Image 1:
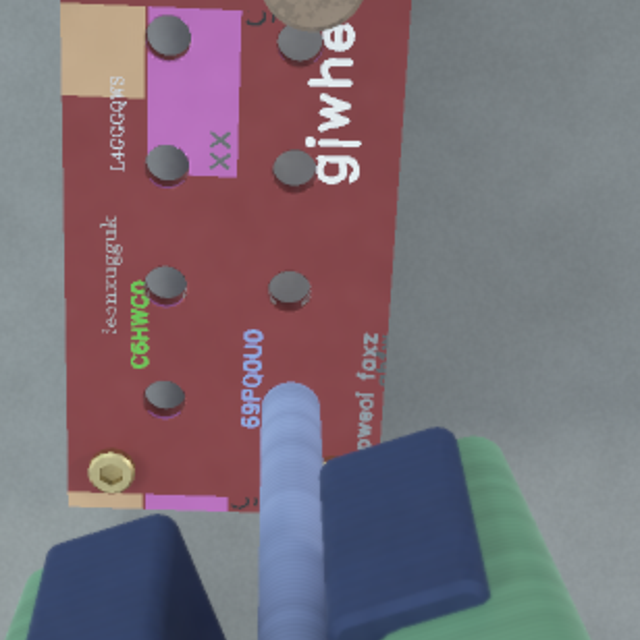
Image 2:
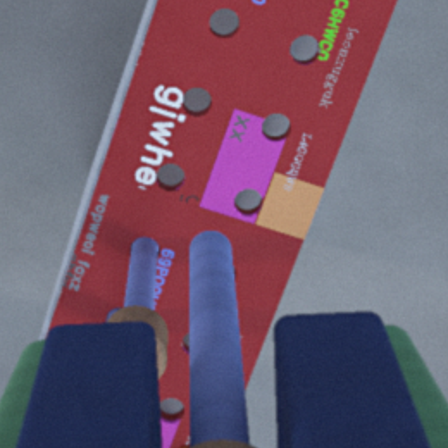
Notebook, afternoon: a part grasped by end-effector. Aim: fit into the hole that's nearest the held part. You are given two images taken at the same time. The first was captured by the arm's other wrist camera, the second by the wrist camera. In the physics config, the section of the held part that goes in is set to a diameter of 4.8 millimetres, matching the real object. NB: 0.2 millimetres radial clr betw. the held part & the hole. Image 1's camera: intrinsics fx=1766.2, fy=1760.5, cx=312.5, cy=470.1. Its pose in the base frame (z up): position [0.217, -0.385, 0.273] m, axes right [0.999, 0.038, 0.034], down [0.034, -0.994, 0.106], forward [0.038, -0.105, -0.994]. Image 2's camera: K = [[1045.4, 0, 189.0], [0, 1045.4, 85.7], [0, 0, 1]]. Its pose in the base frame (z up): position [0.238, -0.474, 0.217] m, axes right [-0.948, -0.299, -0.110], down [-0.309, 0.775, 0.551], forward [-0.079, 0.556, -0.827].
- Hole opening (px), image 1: (294, 172)
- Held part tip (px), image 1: (290, 407)
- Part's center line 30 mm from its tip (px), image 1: (294, 591)
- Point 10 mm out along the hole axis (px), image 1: (295, 198)
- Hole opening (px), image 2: (196, 102)
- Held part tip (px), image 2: (210, 249)
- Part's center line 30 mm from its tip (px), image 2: (217, 389)
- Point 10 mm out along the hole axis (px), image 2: (197, 118)
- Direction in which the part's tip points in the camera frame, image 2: [0.00, -0.25, 0.97]
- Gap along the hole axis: 64.2 mm
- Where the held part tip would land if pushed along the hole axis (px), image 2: (203, 100)
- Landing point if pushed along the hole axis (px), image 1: (286, 177)
